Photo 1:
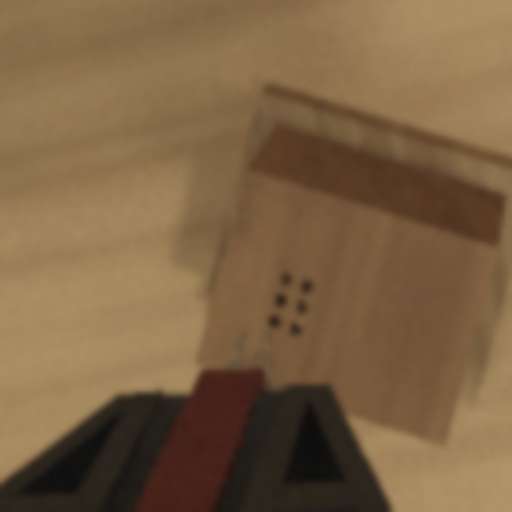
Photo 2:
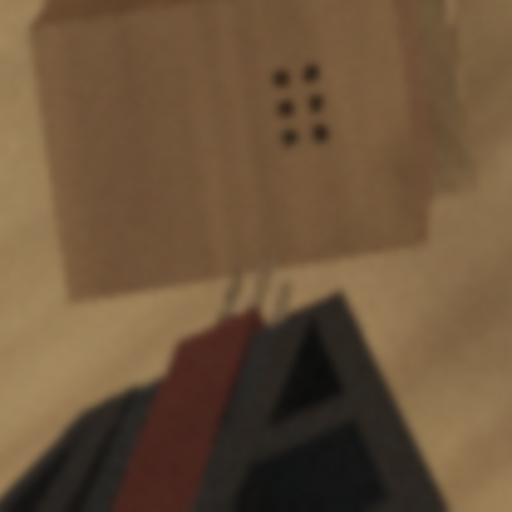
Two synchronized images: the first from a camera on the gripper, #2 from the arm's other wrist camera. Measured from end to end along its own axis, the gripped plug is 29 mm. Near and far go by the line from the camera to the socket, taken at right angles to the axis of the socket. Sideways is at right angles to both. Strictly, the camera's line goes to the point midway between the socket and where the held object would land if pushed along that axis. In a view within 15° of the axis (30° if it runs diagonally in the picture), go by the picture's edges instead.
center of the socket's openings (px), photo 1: (290, 304)
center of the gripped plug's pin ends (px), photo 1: (257, 359)
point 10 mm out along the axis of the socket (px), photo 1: (264, 361)
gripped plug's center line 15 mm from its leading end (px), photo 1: (212, 472)
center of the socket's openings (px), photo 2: (300, 106)
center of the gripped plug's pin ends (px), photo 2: (271, 294)
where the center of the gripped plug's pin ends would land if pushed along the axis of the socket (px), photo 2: (306, 162)
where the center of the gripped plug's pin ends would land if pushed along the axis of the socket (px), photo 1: (301, 264)

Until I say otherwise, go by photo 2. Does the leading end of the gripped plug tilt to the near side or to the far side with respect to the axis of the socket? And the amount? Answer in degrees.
near side, 2°

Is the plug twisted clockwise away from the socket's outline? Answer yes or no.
No

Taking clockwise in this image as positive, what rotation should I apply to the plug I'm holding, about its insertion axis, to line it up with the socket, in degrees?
+18°

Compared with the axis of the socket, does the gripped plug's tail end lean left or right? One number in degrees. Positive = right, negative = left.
-2

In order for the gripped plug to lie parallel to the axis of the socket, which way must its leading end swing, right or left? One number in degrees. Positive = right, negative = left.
-2

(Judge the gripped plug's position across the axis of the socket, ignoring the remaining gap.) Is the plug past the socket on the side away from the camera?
Yes
